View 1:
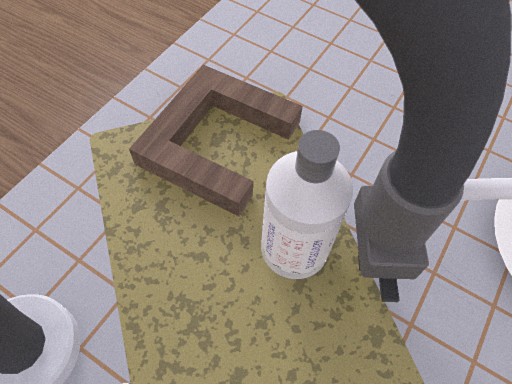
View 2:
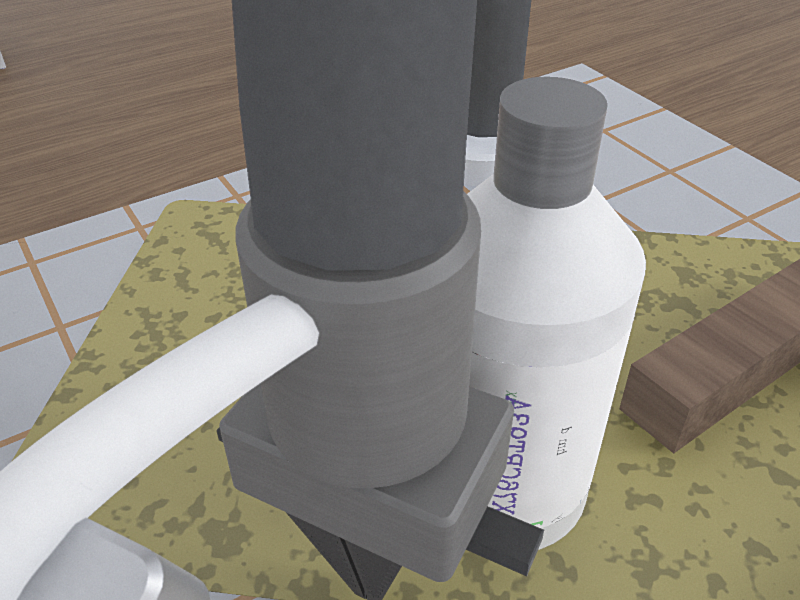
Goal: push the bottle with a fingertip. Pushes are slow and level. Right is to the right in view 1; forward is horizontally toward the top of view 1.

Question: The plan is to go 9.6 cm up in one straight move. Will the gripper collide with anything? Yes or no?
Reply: No
